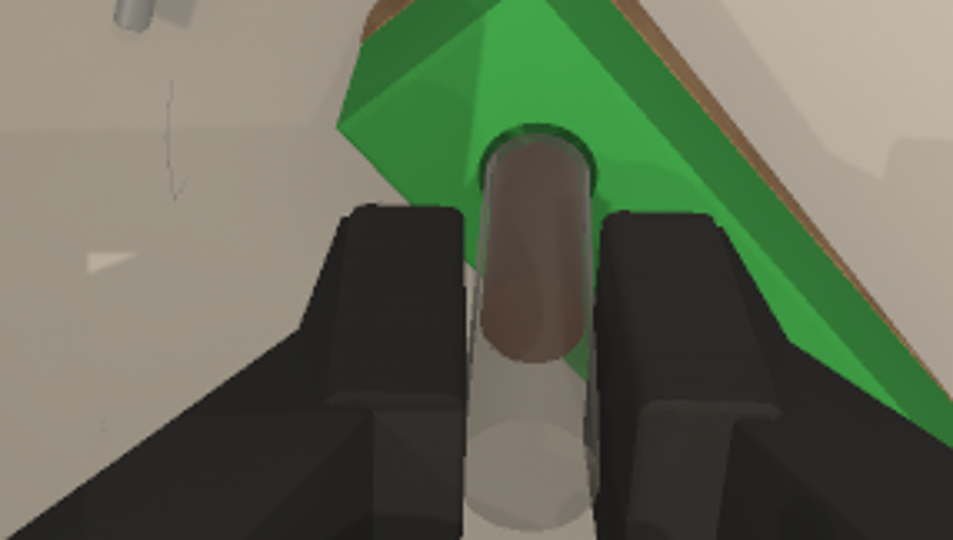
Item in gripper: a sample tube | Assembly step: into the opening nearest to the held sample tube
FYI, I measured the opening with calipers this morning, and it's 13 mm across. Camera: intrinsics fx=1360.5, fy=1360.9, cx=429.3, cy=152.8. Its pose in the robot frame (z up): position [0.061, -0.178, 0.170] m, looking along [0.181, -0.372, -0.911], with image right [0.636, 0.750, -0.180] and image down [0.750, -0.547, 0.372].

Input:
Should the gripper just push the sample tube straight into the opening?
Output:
Yes. It's lined up and straight, so push it straight in.
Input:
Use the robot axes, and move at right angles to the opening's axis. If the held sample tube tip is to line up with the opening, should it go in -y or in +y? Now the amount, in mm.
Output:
-y, 0.1 mm
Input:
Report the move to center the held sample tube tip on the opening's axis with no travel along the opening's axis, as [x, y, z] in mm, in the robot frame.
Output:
[0.1, -0.1, 0.0]
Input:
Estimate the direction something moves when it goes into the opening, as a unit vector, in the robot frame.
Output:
[-0.15, 0.00, -0.99]
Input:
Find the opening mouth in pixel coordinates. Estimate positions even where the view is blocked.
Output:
(537, 175)
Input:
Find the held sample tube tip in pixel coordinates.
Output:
(537, 175)
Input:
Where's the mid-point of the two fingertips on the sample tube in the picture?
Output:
(525, 329)
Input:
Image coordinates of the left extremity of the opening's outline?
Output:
(477, 173)
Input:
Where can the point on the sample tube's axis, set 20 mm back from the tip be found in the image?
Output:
(534, 278)
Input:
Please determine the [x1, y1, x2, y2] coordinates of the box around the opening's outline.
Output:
[477, 122, 597, 226]
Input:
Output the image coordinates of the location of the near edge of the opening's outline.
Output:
(539, 122)
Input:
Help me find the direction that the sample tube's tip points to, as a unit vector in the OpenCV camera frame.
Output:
[0.09, -0.48, 0.87]
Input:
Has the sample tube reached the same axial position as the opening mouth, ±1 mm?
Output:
yes
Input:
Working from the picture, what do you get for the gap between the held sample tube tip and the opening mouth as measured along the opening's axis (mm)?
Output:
0.2 mm
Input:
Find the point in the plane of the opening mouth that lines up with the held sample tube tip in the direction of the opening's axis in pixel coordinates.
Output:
(537, 174)
